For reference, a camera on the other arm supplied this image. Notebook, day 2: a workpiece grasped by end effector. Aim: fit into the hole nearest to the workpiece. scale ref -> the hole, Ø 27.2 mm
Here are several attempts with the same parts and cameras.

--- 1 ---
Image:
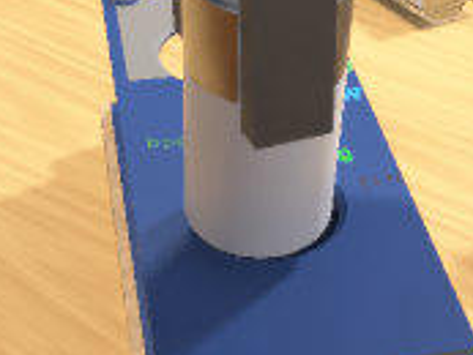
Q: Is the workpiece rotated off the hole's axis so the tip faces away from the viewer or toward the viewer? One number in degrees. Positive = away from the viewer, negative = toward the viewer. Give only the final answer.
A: +4
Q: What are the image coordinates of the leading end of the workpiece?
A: [258, 204]
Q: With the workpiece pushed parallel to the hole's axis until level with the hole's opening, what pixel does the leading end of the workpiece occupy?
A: [257, 226]
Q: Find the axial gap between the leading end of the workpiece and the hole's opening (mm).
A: 5.2

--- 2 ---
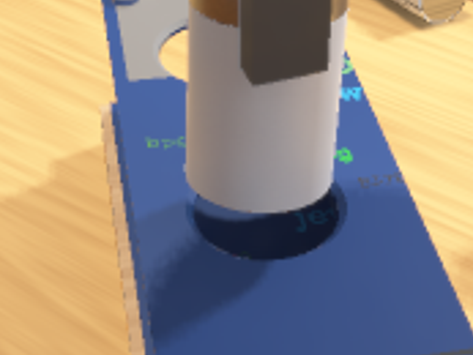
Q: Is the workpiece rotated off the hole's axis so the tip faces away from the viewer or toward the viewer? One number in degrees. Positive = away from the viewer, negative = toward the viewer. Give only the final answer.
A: -8
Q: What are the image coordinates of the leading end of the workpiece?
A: [258, 174]
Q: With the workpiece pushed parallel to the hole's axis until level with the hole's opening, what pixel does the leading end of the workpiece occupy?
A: [258, 215]
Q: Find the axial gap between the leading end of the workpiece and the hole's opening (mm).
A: 9.6
